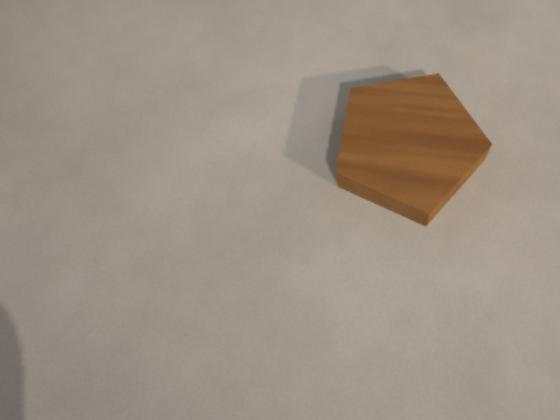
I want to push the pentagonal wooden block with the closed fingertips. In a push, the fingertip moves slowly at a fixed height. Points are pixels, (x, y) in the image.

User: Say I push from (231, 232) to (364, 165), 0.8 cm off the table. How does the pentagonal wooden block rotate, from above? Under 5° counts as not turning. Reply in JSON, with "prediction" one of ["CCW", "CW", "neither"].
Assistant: {"prediction": "neither"}
